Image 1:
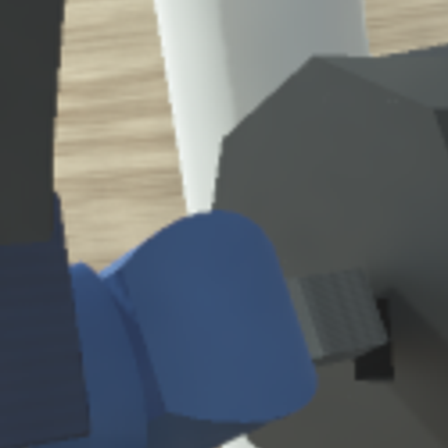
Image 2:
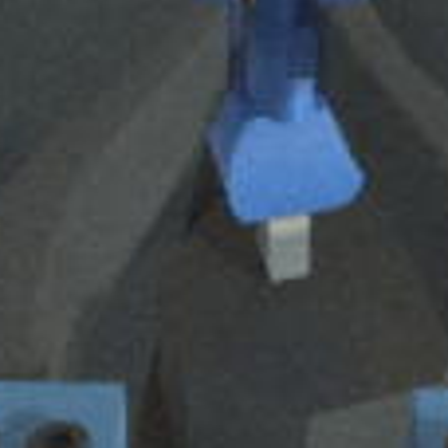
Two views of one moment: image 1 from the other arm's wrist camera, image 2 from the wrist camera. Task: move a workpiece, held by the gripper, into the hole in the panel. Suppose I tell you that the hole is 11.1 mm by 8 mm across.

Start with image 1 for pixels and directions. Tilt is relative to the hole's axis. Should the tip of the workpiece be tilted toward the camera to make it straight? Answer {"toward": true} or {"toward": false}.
{"toward": true}
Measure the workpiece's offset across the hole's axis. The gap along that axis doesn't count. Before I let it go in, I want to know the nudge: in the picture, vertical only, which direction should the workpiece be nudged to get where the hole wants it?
Down
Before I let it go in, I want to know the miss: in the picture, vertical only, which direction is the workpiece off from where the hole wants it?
Up
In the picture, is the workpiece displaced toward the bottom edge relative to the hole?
No
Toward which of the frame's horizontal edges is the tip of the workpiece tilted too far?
Toward the top edge
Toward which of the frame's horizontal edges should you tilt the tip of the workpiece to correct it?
Toward the bottom edge
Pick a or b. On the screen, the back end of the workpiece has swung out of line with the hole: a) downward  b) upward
a
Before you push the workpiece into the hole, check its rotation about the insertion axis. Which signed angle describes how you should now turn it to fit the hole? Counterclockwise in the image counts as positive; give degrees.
-19°
